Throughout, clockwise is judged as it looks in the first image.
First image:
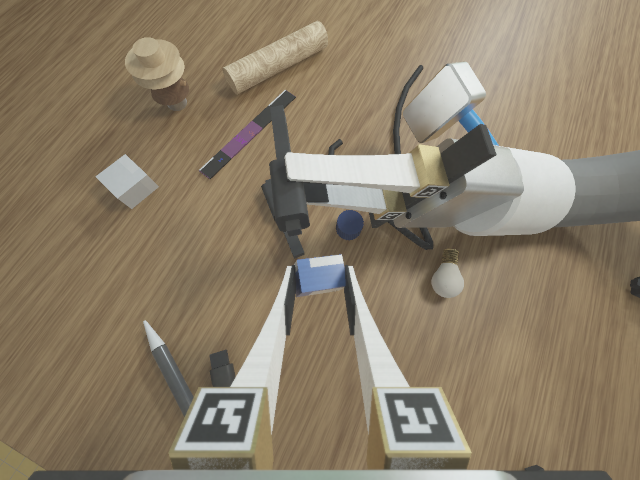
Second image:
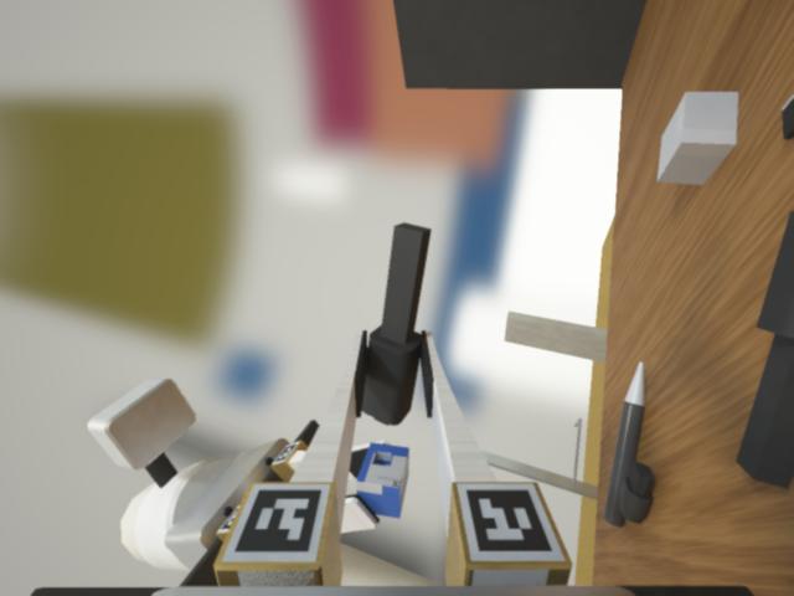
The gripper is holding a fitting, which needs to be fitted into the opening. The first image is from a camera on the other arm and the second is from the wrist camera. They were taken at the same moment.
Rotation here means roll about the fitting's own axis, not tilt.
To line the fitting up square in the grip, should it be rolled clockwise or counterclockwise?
clockwise

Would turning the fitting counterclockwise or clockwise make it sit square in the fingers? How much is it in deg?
clockwise, 27 degrees
